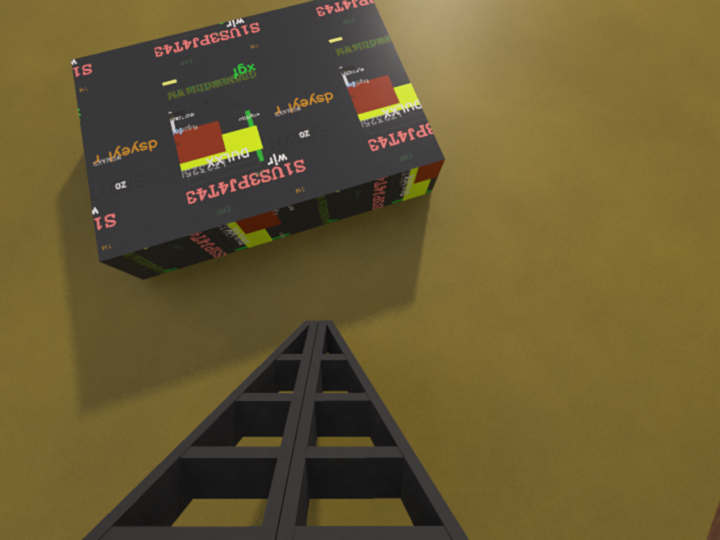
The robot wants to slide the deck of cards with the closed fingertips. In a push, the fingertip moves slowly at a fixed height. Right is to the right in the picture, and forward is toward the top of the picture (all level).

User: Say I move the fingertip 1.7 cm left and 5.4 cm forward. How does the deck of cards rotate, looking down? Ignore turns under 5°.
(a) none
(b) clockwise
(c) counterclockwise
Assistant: a
